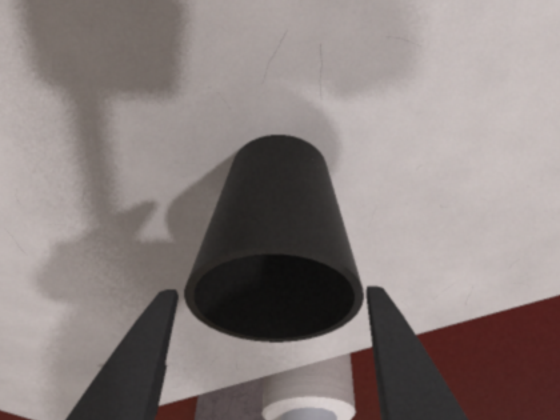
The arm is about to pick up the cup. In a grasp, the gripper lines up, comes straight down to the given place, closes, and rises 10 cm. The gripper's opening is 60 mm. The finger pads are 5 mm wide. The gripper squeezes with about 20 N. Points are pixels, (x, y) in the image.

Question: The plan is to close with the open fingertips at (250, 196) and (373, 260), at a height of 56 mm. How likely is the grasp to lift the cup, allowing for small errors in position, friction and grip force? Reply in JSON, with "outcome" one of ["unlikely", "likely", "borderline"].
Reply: {"outcome": "unlikely"}
